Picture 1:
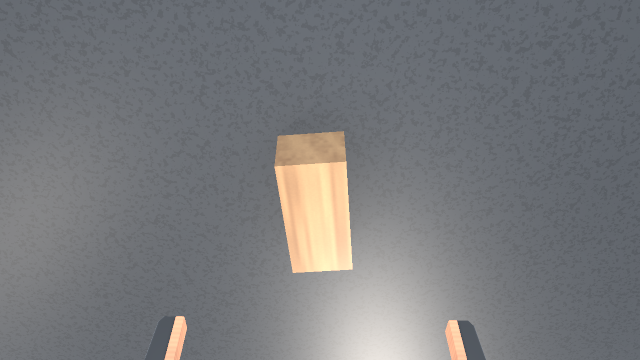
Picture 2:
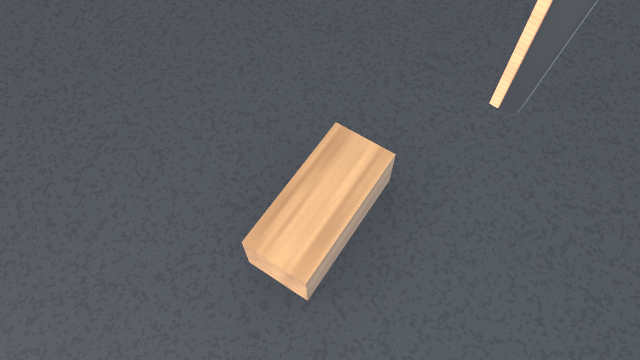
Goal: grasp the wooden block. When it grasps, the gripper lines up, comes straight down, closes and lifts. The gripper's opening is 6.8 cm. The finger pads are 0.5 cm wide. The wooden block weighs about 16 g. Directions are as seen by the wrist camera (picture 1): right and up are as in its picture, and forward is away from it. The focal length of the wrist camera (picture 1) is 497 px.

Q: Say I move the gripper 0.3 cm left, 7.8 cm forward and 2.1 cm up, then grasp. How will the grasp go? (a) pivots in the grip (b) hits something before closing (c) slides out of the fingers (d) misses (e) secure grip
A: e

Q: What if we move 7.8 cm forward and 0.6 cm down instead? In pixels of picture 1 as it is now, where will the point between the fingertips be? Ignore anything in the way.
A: (318, 283)

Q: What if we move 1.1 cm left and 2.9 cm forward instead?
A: (282, 297)
